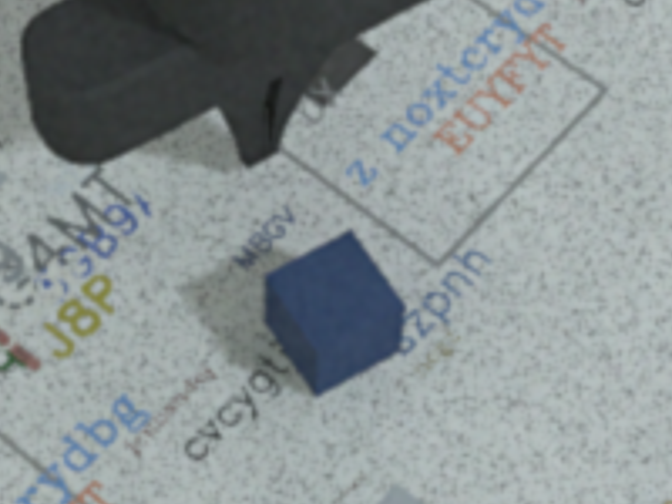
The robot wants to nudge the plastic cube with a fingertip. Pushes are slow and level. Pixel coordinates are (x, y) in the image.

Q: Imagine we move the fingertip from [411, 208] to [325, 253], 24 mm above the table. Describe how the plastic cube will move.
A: It slides, and turns counterclockwise by about 30° (seen from above).
